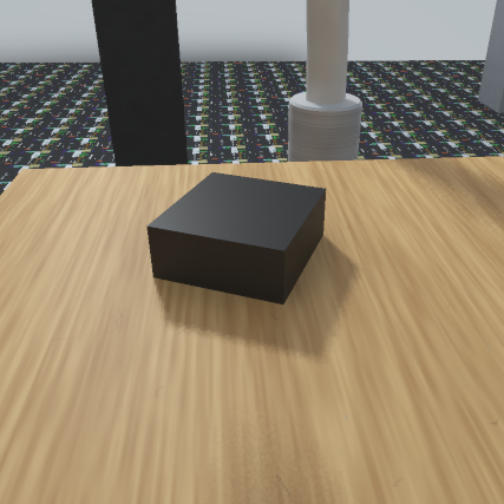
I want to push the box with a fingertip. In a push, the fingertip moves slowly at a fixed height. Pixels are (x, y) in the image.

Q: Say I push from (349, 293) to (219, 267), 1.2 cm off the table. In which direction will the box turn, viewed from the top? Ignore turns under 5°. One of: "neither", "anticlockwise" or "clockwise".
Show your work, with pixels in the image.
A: In the image, it goes mostly left.
The center of mass is at (243, 230). Projected to the push's height, it's at (244, 239).
The push's line passes below the center of mass.
Pushing left, below the center of mass, turns it clockwise.
Answer: clockwise
